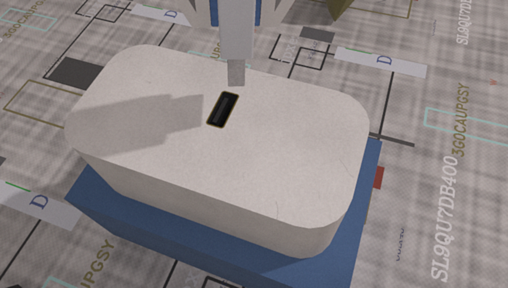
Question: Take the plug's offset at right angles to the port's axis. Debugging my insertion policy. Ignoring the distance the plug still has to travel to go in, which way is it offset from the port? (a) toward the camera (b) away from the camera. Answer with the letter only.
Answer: b
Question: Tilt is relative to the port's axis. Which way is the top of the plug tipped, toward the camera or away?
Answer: away
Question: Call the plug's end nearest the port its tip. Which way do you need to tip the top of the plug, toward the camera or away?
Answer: toward
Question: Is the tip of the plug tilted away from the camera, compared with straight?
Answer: No
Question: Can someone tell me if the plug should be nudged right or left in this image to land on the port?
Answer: It should be nudged left.
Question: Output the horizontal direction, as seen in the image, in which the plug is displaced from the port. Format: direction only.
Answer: right
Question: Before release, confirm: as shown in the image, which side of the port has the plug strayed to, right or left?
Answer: Right
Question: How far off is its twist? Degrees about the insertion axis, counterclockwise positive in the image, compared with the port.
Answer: +25
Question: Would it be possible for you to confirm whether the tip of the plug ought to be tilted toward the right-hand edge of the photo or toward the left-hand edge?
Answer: It ought to be tilted toward the right-hand edge.
